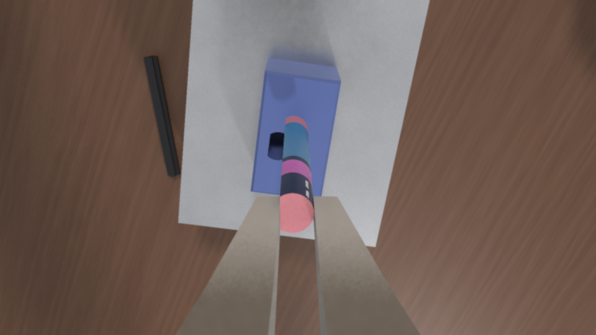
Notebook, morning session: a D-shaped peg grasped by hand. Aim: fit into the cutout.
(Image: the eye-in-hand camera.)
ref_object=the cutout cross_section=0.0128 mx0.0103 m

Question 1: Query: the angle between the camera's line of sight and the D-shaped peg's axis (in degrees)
15 degrees
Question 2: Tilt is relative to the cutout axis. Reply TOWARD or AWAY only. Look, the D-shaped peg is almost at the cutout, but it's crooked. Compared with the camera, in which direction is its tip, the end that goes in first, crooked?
AWAY
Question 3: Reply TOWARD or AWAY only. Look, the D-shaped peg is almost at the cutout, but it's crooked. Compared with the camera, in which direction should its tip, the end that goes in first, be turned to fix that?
TOWARD
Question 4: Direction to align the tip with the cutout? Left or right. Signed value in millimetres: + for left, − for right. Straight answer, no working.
6.1
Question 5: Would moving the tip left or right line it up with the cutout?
left
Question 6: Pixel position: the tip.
[293, 129]
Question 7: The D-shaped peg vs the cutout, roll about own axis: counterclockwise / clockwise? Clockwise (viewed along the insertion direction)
counterclockwise
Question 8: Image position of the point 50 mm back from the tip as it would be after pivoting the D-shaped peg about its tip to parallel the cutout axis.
[292, 176]
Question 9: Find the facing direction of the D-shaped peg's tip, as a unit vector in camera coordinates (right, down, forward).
[-0.01, -0.34, 0.94]
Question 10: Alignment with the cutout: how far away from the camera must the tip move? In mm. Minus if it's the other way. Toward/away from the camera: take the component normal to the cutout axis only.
10.7
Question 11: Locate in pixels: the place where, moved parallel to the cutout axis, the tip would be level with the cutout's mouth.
[293, 123]
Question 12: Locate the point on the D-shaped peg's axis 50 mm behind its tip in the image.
[293, 171]
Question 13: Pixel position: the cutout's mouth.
[277, 146]
